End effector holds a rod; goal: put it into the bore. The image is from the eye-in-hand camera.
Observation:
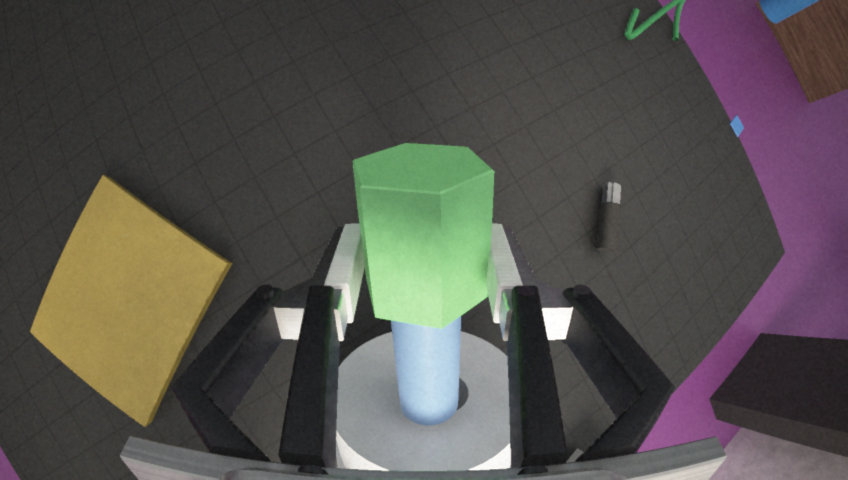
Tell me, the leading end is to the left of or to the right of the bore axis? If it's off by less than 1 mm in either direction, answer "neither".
left
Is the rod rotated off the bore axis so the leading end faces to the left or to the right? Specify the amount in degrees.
2° right
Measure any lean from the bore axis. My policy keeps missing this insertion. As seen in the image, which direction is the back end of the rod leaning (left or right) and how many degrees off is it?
Left, 2 degrees
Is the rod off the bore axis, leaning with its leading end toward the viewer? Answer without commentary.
no
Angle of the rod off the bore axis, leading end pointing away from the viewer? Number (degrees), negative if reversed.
2
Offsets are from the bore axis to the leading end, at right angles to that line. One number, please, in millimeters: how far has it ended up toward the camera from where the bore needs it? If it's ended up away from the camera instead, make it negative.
+7.4 mm
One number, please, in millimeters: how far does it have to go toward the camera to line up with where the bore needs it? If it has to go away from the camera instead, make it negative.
-7.4 mm
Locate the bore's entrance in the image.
(440, 392)
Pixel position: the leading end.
(429, 402)
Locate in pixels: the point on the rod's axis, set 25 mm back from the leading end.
(427, 362)
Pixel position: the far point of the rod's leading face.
(429, 380)
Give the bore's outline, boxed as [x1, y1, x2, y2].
[411, 372, 468, 413]
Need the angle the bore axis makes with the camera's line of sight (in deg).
41
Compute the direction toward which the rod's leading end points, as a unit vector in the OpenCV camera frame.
[0.03, 0.86, 0.51]
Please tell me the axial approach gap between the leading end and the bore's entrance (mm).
1.8
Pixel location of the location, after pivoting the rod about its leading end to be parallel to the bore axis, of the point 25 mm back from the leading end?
(429, 361)
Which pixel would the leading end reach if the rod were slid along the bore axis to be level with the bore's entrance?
(429, 404)
